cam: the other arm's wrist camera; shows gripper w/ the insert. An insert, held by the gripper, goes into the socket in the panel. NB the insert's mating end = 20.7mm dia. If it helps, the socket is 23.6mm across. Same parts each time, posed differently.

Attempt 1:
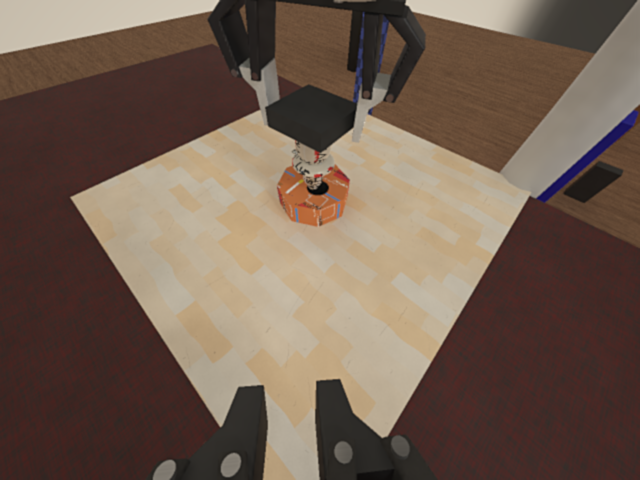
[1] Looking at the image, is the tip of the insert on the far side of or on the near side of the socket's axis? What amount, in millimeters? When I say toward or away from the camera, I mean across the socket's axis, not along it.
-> Far side, 1.5 mm
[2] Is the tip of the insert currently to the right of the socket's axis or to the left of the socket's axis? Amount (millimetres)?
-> Left, 5.0 mm
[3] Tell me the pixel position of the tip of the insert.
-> [313, 186]
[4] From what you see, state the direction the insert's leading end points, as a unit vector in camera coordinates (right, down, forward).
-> [-0.04, 0.56, 0.83]

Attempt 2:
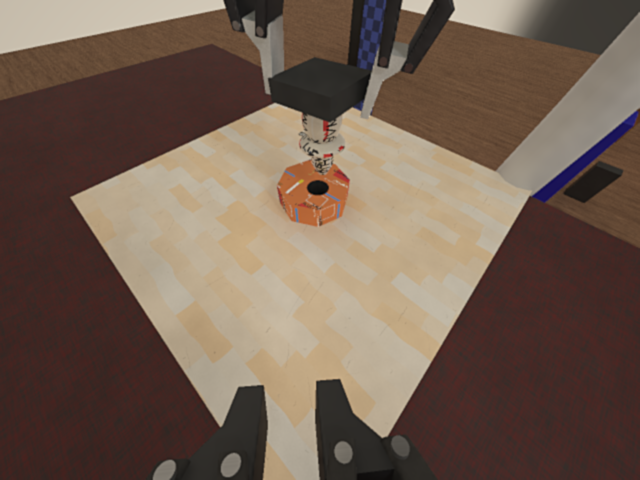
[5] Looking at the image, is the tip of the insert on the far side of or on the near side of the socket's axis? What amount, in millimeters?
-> Near side, 1.1 mm
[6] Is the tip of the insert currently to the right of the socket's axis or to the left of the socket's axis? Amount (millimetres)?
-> Right, 4.7 mm
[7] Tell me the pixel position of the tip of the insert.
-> [322, 172]
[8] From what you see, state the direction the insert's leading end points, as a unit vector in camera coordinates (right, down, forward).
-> [0.02, 0.60, 0.80]

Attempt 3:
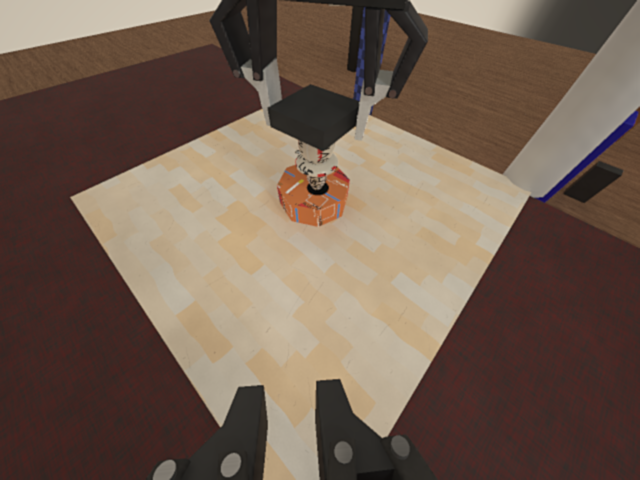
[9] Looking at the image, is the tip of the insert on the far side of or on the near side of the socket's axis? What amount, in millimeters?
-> Far side, 0.3 mm
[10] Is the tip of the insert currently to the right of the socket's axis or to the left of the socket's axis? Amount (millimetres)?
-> Left, 0.9 mm
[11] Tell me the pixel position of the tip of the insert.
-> [317, 186]
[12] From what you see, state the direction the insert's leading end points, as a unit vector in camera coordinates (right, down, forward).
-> [0.00, 0.57, 0.82]

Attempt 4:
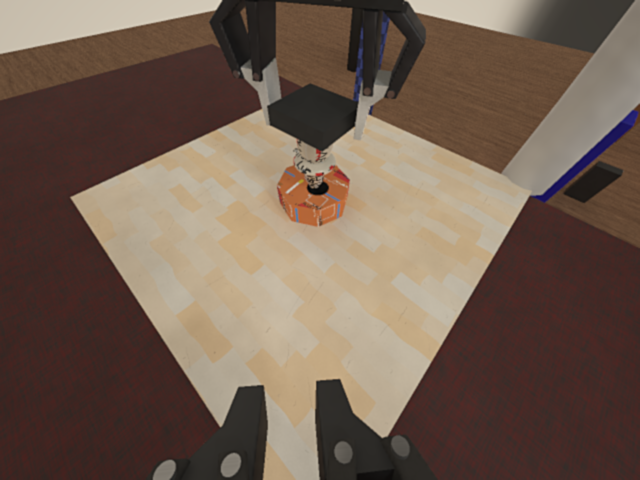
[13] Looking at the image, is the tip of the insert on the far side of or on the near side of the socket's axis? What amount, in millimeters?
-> Far side, 3.2 mm
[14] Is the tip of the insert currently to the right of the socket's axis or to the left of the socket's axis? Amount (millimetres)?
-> Left, 3.8 mm
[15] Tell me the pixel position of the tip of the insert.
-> [314, 185]
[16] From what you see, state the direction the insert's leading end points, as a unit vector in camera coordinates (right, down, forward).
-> [-0.04, 0.56, 0.83]

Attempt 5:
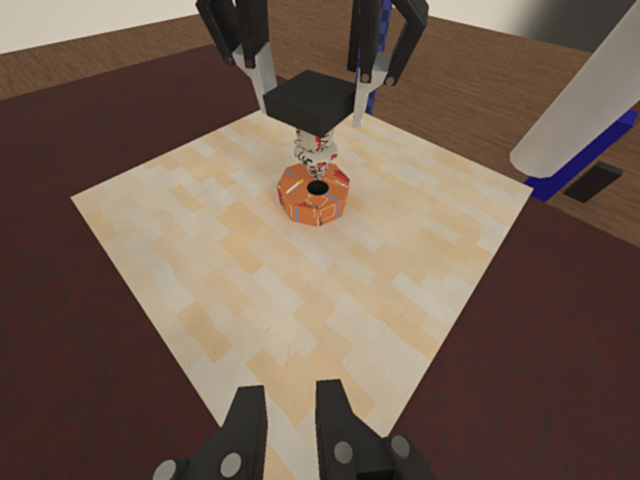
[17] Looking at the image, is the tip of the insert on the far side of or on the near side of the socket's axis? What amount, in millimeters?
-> Far side, 4.3 mm
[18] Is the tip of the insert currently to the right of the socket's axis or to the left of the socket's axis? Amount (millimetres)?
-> Left, 0.1 mm
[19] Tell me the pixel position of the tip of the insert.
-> [317, 177]
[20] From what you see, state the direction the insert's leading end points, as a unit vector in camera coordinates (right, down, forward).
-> [0.04, 0.56, 0.83]

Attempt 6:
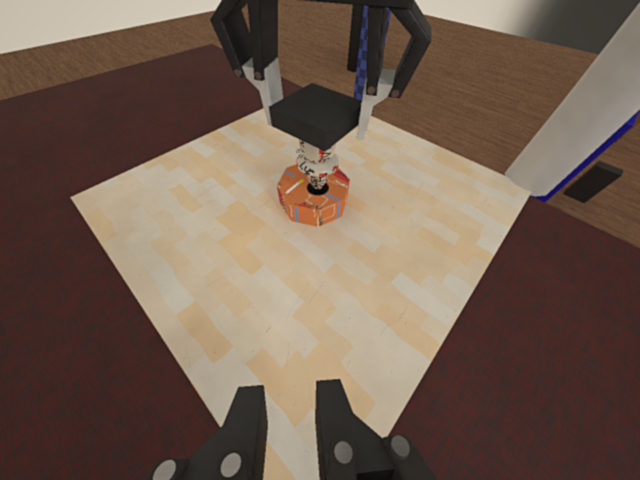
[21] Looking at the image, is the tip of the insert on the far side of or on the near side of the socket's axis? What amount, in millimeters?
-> 0.0 mm
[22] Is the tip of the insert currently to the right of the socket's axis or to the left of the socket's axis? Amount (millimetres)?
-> 0.0 mm
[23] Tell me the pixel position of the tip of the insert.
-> [317, 186]
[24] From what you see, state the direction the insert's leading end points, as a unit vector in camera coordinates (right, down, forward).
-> [-0.01, 0.57, 0.82]
